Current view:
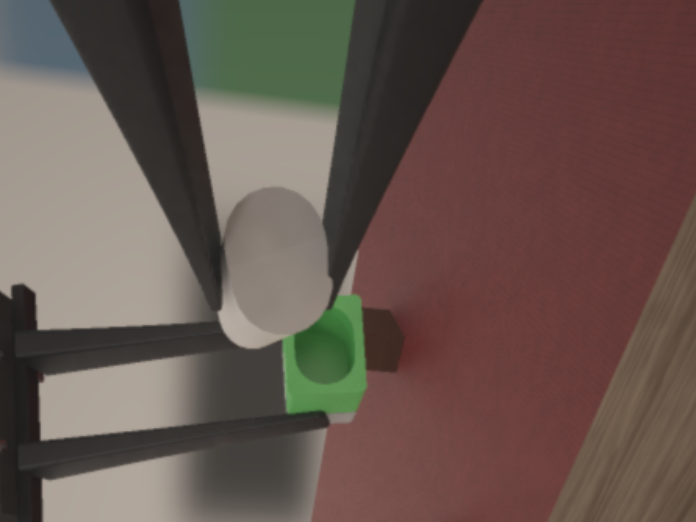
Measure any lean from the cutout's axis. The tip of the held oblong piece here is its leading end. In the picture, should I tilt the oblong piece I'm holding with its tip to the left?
No
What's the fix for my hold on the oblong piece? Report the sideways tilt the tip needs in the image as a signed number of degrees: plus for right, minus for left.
8°
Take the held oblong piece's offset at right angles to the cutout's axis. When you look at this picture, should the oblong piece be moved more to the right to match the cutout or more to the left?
right
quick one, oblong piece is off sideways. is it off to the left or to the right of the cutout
to the left
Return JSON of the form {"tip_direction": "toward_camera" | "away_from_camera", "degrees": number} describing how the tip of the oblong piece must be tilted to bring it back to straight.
{"tip_direction": "toward_camera", "degrees": 19}
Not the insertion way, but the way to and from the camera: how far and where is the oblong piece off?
2 mm too far from the camera
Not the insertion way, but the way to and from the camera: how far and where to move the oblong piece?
2 mm closer to the camera
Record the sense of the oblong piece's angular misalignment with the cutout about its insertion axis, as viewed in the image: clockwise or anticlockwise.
anticlockwise
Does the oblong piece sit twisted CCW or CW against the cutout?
It sits twisted 10° CCW.
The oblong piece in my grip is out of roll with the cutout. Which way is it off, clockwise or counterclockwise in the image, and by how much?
Counterclockwise, by 10°.
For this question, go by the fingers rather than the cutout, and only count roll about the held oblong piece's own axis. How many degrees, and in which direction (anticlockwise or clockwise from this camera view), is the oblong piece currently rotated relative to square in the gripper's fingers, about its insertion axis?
11°, anticlockwise
